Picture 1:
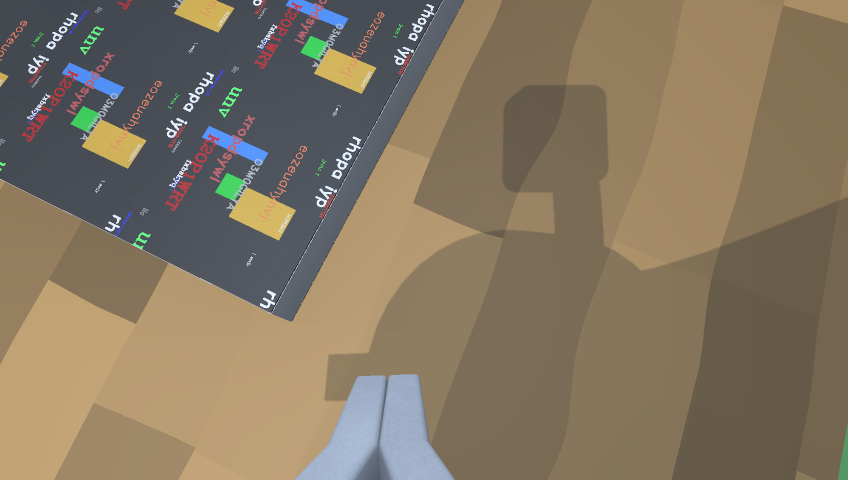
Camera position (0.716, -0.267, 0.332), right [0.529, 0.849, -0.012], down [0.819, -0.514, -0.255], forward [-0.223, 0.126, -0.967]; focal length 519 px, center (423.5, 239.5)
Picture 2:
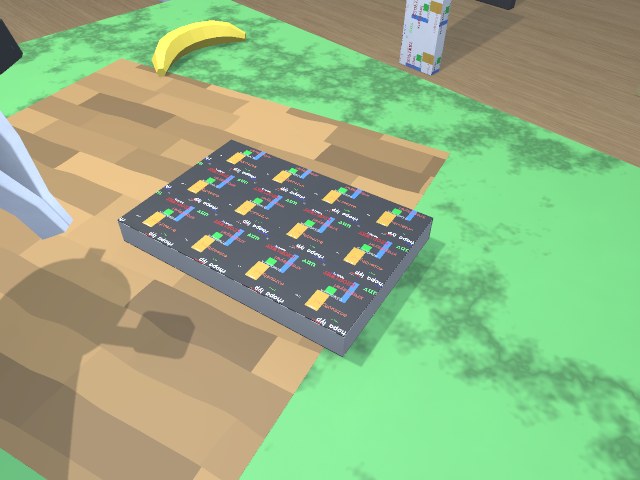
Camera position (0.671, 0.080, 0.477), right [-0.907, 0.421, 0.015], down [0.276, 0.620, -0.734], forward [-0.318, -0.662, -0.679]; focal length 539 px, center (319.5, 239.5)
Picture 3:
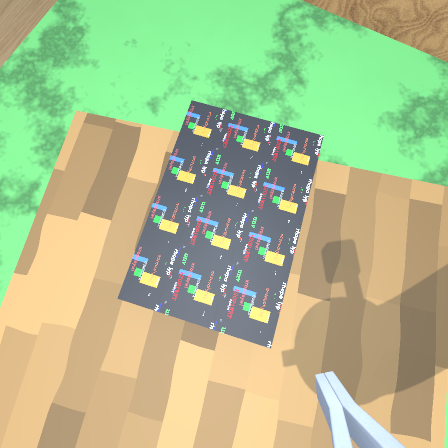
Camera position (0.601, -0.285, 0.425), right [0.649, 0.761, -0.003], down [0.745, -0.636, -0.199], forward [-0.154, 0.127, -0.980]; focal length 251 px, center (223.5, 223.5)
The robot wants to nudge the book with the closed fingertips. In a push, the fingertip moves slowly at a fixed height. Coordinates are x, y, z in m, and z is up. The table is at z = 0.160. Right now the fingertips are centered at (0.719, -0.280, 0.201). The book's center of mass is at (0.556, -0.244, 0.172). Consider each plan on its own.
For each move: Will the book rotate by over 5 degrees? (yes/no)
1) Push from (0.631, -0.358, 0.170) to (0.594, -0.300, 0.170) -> no
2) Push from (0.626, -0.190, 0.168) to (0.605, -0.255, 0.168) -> yes
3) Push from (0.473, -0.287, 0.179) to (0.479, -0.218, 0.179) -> yes
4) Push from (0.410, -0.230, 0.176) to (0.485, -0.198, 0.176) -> yes
